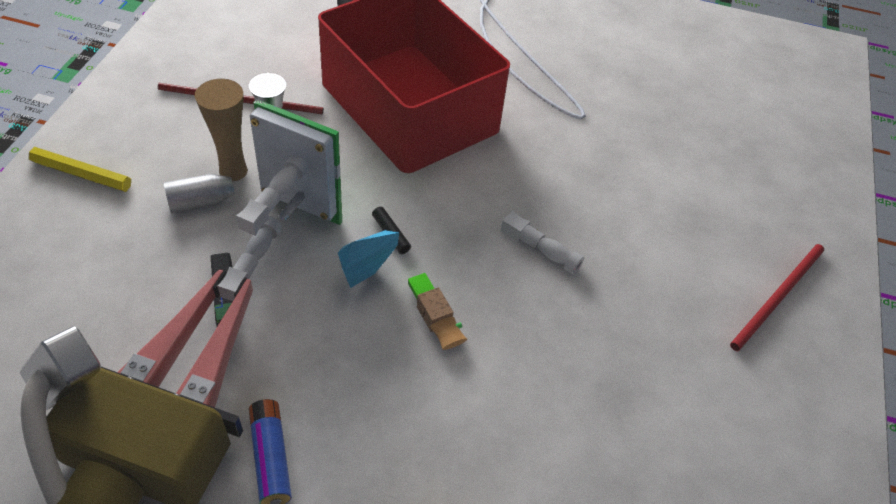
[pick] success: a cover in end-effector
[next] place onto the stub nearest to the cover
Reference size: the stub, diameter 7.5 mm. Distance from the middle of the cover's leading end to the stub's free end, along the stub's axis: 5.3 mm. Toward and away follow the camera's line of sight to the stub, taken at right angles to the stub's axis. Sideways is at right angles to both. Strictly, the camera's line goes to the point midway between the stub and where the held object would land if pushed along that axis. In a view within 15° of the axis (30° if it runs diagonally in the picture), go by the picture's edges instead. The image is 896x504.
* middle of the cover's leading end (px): (272, 222)

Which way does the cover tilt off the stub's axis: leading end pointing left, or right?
left
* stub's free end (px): (280, 220)
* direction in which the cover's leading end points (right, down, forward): [0.33, -0.74, 0.58]
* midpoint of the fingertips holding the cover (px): (236, 279)
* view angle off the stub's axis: 59°
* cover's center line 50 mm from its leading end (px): (242, 270)
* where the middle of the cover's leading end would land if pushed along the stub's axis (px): (276, 218)

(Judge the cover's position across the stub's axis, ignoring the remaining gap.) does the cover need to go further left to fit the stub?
no

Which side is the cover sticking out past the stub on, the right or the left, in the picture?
left
